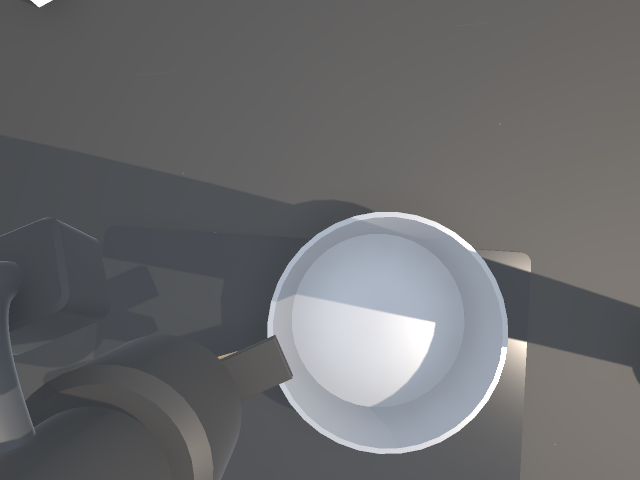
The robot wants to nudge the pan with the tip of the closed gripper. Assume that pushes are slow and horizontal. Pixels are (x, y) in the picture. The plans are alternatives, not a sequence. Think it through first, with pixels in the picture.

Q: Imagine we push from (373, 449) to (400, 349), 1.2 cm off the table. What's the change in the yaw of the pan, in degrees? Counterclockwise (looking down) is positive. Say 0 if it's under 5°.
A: Center of mass: (367, 326)
Looking along the push, its line passes 2.9 cm right of the center of mass.
Pushing on the right turns it counterclockwise.
Answer: 31

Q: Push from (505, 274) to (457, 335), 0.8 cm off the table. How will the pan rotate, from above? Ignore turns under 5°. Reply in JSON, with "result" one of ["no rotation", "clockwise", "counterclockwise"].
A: Center of mass: (367, 326)
Looking along the push, its line passes 6.0 cm left of the center of mass.
Pushing on the left turns it clockwise.
Answer: {"result": "clockwise"}
